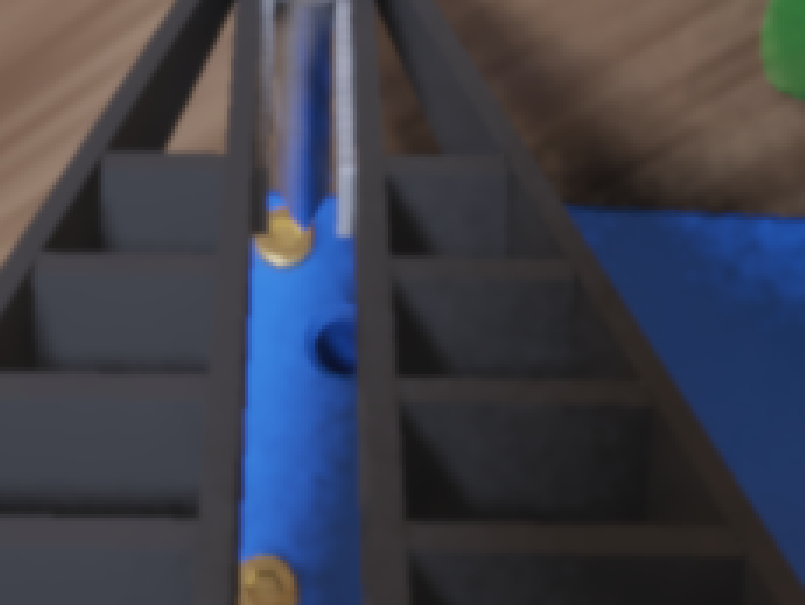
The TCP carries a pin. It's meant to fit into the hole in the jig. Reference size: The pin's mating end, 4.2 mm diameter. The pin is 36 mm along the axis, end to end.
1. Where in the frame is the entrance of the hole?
[343, 341]

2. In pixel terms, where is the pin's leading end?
[303, 227]

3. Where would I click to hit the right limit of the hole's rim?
[372, 342]

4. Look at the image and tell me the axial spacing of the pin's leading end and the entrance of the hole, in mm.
11.1

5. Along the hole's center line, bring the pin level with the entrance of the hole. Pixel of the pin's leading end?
[303, 301]

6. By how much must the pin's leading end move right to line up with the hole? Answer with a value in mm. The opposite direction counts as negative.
3.4

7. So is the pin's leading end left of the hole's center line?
Yes

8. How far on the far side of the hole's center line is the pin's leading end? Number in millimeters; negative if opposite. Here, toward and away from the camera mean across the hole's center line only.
3.2

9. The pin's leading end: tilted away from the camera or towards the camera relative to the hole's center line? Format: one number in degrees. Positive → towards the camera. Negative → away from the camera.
0
